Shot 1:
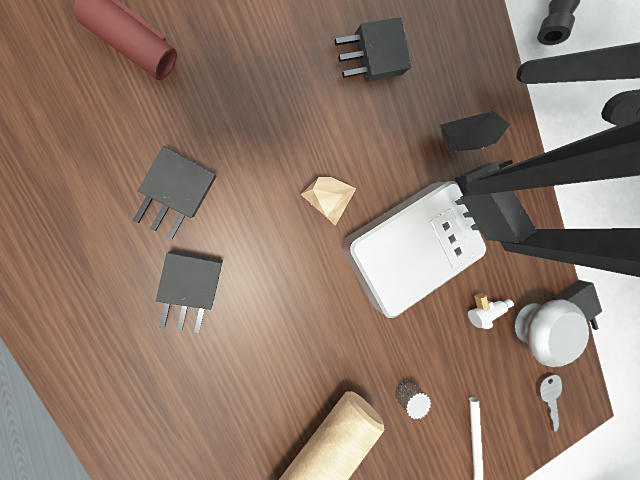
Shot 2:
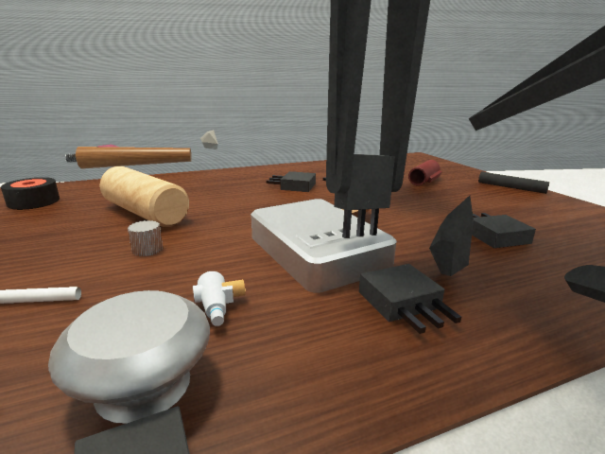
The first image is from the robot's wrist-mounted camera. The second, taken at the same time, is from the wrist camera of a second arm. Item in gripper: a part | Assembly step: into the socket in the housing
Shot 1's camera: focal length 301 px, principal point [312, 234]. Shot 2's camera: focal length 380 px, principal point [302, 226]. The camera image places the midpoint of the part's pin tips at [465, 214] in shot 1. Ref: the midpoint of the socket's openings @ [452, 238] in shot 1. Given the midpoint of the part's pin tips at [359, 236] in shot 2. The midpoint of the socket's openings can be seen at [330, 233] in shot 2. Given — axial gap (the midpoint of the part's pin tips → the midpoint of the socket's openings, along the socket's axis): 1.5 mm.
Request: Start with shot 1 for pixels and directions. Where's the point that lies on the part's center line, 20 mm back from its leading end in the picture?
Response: [489, 213]
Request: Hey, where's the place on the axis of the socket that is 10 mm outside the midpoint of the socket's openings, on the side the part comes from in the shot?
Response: [466, 240]
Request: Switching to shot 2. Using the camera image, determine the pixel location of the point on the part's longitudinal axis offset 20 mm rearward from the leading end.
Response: [363, 192]
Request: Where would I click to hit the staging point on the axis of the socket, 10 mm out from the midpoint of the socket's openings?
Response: [331, 213]
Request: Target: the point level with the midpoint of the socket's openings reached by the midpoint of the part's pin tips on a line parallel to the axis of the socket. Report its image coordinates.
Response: [359, 239]
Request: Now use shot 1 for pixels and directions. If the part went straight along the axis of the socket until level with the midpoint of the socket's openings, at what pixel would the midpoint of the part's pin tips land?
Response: [463, 214]
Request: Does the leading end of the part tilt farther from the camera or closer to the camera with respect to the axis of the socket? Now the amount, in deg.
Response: 11 degrees farther
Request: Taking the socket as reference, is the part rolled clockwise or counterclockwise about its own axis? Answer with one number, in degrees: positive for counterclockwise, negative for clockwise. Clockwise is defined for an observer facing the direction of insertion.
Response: 2
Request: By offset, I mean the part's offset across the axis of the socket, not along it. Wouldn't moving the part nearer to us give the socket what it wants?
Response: Yes
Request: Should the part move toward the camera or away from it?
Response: toward
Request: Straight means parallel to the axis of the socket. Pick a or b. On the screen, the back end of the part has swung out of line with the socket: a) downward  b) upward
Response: b
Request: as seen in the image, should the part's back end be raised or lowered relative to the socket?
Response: it should be lowered.
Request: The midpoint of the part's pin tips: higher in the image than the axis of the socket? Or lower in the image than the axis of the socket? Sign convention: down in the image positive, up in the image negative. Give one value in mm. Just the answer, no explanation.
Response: -13
